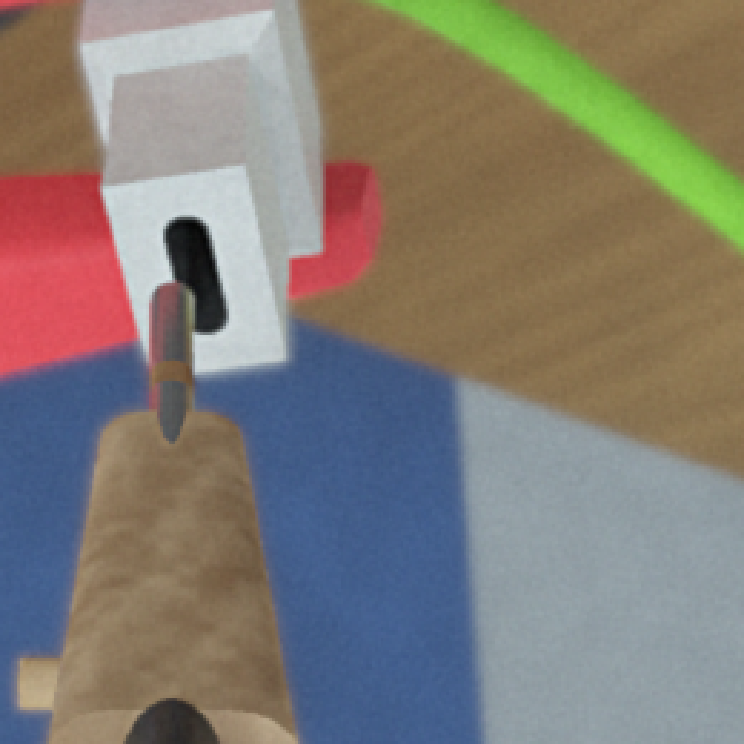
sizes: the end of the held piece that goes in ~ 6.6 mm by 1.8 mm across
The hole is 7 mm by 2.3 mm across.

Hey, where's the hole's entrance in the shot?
(196, 276)
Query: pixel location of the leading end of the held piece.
(171, 341)
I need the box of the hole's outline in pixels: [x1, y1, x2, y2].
[162, 215, 229, 335]
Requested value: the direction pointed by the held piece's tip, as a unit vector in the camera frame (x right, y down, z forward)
[0.09, -0.63, 0.77]
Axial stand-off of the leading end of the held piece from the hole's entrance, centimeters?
1.13 cm
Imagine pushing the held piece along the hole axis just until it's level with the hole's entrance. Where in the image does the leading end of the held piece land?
(180, 197)
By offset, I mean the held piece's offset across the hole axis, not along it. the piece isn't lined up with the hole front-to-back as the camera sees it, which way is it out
forward, toward the camera
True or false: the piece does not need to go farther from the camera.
False
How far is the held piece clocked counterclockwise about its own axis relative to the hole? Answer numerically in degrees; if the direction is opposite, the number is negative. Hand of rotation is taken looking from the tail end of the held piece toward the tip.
-11
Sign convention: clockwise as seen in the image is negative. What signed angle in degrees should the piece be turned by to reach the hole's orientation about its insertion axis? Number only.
11
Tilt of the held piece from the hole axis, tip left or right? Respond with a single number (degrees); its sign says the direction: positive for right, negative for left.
-2
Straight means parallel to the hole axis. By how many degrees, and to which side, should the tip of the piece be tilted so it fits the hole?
2° to the right
